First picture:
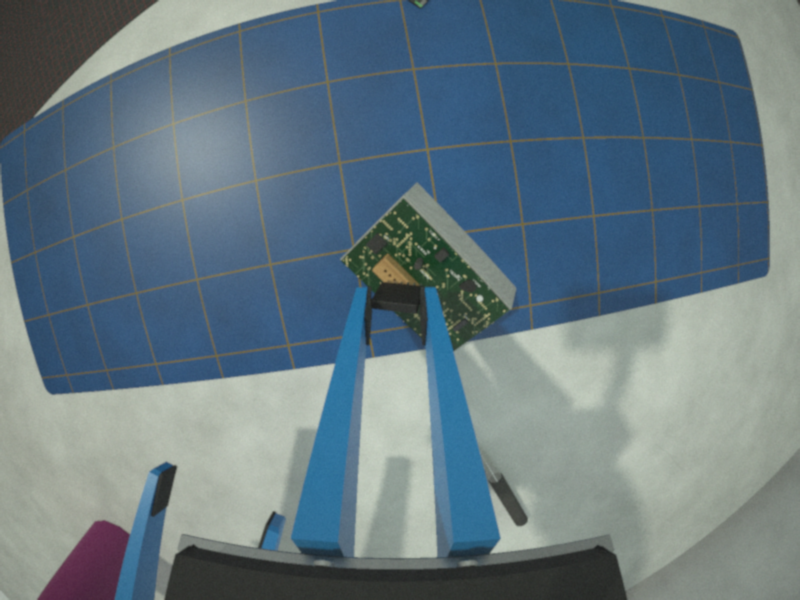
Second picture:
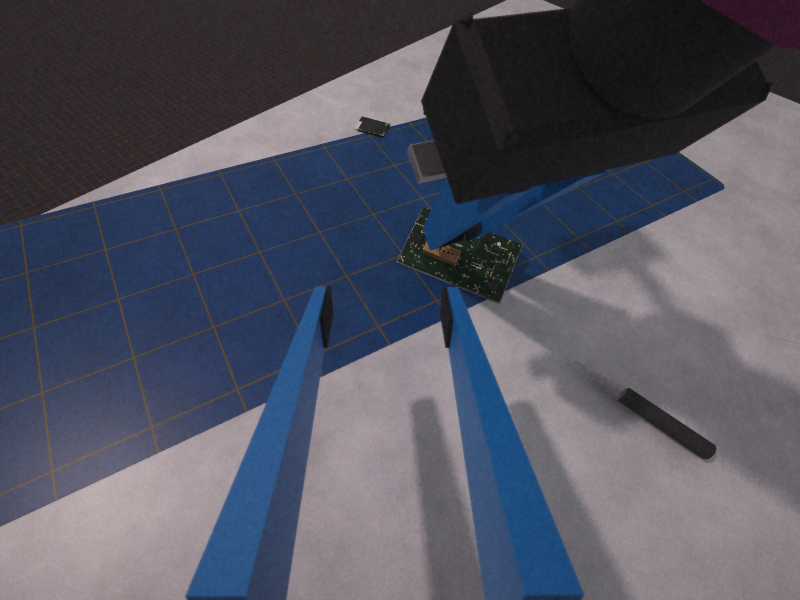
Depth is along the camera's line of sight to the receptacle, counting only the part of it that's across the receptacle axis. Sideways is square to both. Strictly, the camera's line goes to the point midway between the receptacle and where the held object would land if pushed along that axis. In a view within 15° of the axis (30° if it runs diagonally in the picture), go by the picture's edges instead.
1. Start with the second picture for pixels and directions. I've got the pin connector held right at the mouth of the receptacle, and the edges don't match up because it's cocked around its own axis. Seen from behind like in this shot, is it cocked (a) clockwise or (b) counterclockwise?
b
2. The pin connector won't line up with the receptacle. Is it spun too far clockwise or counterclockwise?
It's spun 43° too far counterclockwise.
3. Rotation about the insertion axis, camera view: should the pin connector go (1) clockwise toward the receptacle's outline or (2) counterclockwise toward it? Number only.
1
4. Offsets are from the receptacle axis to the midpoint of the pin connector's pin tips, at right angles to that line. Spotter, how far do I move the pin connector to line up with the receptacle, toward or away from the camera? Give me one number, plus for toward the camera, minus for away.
+3 mm
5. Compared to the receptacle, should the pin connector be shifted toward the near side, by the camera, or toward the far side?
Toward the near side, 3 mm.
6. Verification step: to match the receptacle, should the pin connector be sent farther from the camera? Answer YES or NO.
NO
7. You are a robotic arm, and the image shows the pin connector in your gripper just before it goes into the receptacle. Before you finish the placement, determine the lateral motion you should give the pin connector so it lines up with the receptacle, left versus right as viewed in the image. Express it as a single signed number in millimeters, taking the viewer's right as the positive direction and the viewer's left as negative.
-3 mm
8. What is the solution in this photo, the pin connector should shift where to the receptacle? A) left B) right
A
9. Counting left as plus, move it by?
3 mm
